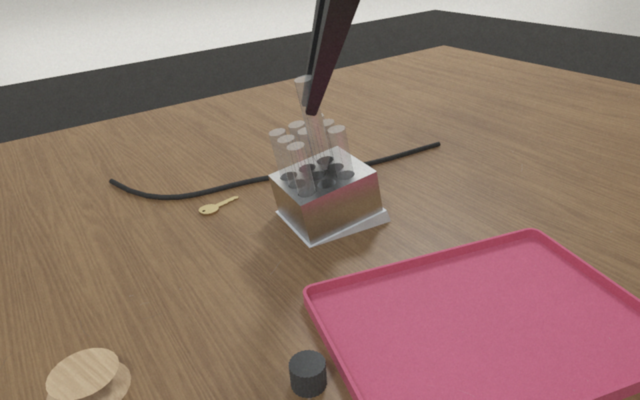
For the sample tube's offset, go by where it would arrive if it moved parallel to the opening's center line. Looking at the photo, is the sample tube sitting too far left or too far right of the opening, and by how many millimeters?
Too far right, 2 mm
